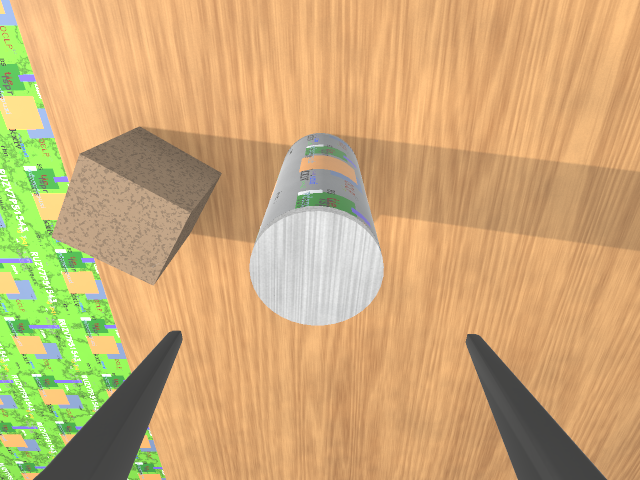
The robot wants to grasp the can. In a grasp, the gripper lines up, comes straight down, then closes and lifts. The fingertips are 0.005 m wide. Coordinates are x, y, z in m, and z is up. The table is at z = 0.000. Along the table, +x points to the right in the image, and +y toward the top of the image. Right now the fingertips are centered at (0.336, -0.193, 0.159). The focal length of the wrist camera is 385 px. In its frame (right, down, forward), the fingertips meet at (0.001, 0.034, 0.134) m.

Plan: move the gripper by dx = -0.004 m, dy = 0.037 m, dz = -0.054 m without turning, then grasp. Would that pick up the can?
No
